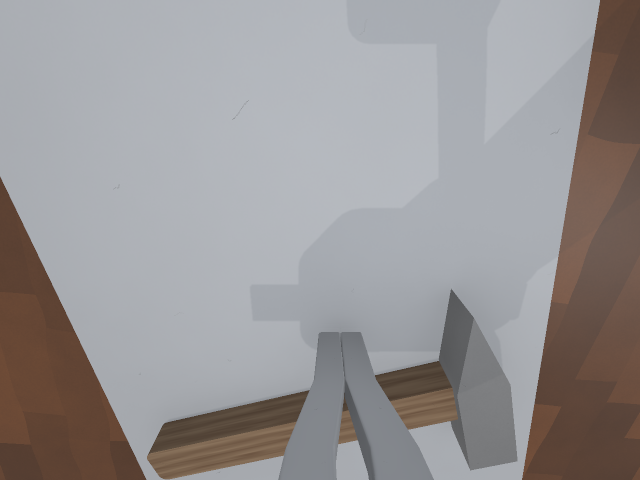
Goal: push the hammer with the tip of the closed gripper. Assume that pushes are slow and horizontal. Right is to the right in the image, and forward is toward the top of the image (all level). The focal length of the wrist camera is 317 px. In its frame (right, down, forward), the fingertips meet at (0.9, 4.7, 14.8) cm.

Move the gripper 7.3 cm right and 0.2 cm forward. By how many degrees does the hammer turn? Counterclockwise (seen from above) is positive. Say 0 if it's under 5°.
-38

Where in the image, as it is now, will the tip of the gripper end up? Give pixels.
(496, 336)

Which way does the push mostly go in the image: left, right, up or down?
right

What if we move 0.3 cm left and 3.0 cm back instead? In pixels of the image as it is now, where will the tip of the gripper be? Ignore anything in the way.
(332, 390)
